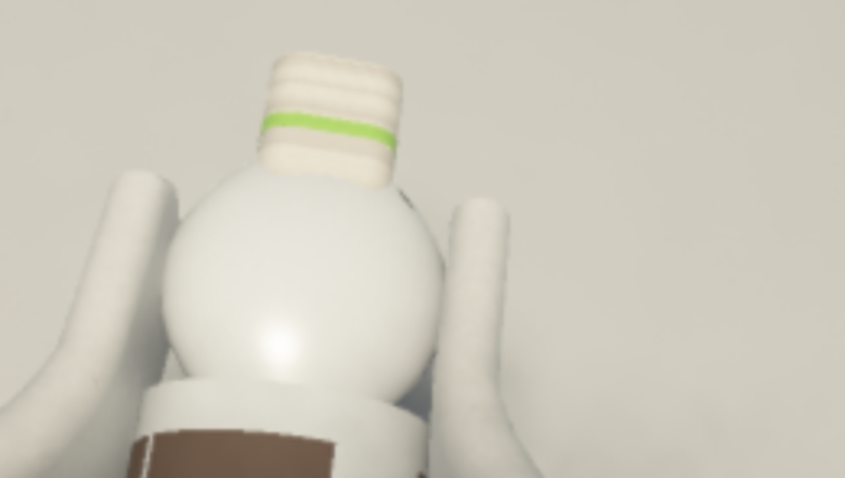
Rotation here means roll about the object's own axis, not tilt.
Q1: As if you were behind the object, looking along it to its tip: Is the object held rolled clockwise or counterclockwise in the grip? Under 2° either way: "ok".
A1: clockwise
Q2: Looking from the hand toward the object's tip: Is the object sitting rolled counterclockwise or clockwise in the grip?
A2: clockwise
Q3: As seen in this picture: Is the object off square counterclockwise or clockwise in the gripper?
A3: clockwise
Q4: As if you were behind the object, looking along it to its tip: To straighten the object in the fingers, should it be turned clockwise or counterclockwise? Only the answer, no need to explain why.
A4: counterclockwise
